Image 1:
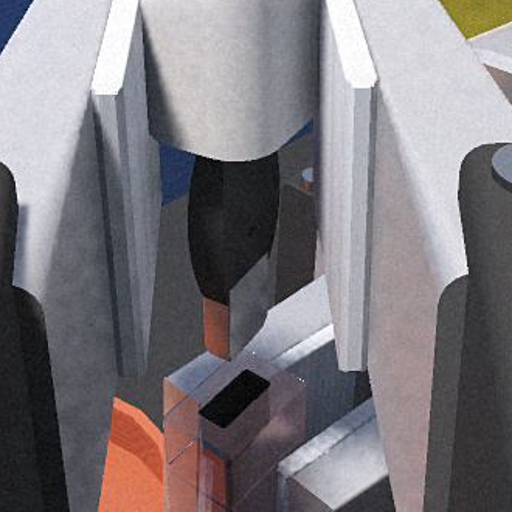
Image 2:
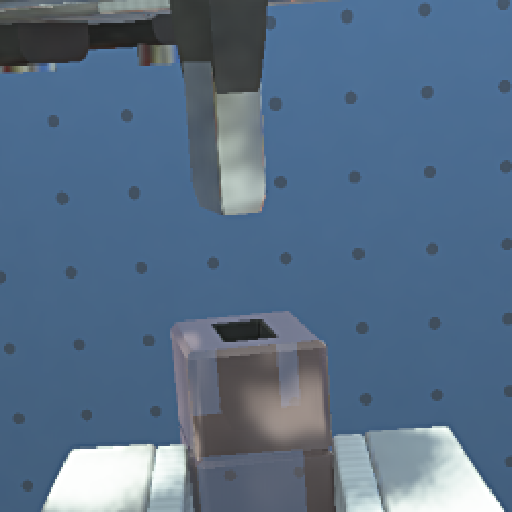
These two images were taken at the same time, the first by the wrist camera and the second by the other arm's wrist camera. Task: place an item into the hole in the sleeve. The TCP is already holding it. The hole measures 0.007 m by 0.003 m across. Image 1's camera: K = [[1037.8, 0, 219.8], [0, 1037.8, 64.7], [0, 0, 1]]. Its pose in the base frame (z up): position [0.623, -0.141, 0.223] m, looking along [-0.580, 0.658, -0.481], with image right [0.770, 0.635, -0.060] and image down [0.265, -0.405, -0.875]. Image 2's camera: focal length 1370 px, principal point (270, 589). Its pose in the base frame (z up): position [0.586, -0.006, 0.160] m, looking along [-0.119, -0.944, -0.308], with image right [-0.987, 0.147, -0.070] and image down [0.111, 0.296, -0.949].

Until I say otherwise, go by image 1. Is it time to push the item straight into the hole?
No. Roll the item 8 deg clockwise, as seen from its back end. Then guide it straight in.
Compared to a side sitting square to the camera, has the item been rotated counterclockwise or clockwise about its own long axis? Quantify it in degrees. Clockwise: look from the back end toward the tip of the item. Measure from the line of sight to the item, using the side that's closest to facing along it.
clockwise, 31 deg
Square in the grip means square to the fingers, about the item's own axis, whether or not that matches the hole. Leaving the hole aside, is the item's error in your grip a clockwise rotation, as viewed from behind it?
Yes
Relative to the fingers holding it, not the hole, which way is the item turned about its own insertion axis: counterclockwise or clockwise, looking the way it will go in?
Clockwise
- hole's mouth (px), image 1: (235, 397)
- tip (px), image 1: (236, 339)
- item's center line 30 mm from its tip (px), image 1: (233, 34)
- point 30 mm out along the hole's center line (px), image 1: (226, 120)
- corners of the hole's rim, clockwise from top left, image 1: (198, 412), (245, 369), (270, 383), (224, 428)
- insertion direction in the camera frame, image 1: [0.03, 0.89, 0.46]
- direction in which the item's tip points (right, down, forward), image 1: [0.02, 0.90, 0.43]
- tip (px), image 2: (229, 209)
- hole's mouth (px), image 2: (243, 330)
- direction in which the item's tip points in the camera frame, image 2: [0.05, 0.92, 0.38]
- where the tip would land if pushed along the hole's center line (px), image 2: (239, 331)
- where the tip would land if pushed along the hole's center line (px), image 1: (238, 398)
